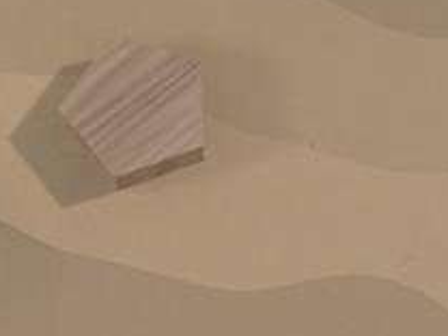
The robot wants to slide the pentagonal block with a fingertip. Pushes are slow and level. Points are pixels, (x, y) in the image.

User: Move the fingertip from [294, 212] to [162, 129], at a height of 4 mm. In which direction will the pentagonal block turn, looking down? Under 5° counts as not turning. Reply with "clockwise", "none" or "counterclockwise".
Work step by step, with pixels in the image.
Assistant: In the image, it goes mostly left.
The center of mass is at [138, 112]. Projected to the push's height, it's at [139, 116].
The push's line passes through the center of mass.
Pushing left, through the center of mass, slides it with almost no turn.
Answer: none
